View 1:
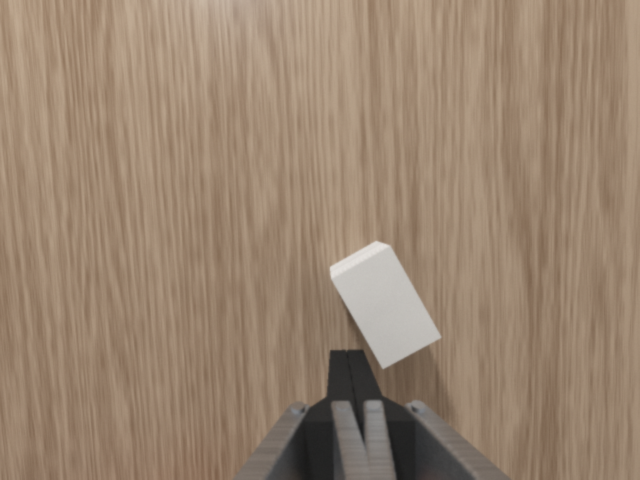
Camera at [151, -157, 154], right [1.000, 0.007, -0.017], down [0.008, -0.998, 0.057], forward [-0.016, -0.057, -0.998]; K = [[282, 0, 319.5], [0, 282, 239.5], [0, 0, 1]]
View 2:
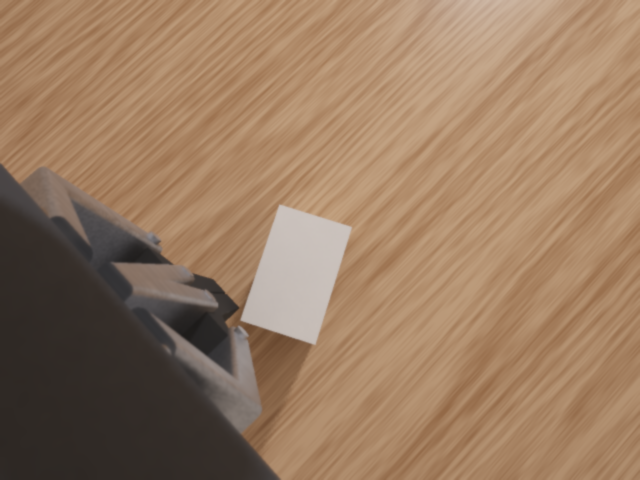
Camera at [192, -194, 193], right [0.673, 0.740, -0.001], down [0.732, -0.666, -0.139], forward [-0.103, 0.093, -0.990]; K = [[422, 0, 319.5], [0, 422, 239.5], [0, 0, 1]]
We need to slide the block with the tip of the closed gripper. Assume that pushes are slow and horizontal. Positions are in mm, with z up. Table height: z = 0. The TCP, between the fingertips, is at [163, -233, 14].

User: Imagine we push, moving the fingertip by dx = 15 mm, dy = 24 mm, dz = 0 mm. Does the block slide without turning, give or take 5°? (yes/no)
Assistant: no

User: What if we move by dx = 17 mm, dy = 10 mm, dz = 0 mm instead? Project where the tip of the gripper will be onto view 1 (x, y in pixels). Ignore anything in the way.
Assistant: [381, 352]

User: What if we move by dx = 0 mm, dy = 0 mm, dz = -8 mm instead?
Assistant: [345, 363]
